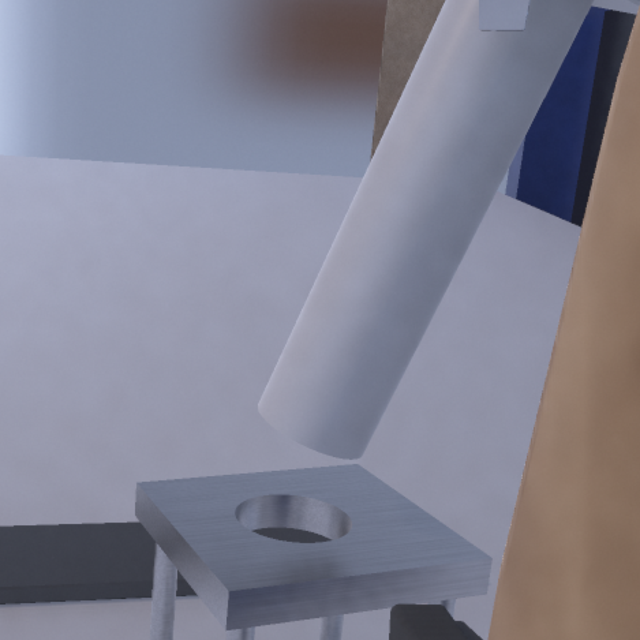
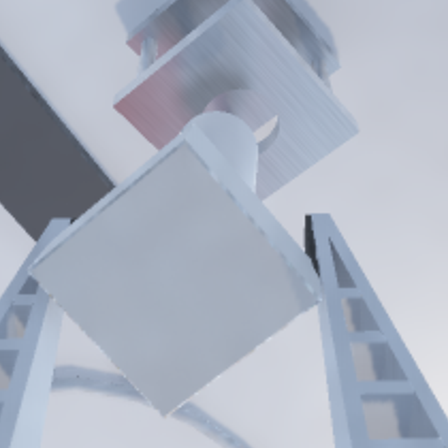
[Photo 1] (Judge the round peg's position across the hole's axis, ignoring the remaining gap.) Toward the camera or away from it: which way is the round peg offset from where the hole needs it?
Away

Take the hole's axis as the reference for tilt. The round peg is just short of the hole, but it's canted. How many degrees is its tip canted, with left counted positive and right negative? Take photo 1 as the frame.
+19°

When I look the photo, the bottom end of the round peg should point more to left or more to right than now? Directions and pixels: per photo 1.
right

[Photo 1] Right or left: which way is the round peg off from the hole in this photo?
It's off to the right.

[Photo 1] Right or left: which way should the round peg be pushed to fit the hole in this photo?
It should be pushed to the left.
